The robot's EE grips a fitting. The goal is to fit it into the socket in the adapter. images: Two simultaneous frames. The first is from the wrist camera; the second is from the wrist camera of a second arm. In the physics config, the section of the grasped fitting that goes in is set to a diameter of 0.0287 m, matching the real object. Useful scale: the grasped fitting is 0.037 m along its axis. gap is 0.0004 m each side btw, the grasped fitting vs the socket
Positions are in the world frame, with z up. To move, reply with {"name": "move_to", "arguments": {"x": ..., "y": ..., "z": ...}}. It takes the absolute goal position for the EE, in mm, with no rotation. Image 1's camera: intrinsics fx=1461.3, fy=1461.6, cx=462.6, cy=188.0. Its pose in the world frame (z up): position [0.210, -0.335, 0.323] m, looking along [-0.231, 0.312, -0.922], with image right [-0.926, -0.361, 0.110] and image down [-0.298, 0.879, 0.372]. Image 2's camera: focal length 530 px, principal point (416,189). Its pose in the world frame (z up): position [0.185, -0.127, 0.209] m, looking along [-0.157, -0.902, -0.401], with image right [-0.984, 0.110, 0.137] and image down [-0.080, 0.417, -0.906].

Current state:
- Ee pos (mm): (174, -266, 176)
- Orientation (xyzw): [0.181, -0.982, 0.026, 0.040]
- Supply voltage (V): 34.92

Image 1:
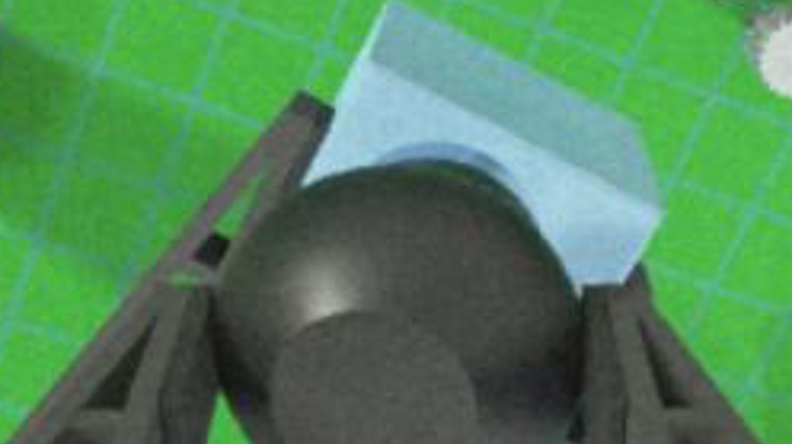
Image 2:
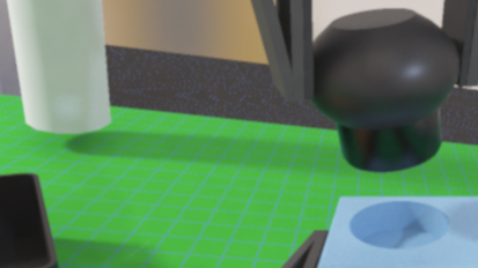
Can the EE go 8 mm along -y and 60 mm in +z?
{"name": "move_to", "arguments": {"x": 174, "y": -274, "z": 236}}

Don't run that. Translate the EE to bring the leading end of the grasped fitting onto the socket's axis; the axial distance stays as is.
{"name": "move_to", "arguments": {"x": 173, "y": -261, "z": 176}}
